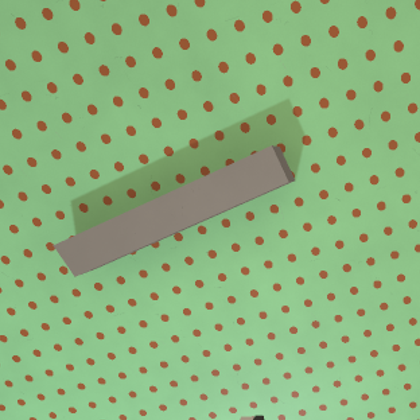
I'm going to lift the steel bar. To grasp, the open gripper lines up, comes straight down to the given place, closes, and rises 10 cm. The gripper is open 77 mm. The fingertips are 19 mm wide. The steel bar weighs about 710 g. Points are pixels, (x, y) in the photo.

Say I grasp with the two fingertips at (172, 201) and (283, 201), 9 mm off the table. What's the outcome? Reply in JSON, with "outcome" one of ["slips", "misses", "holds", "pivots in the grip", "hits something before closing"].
{"outcome": "hits something before closing"}
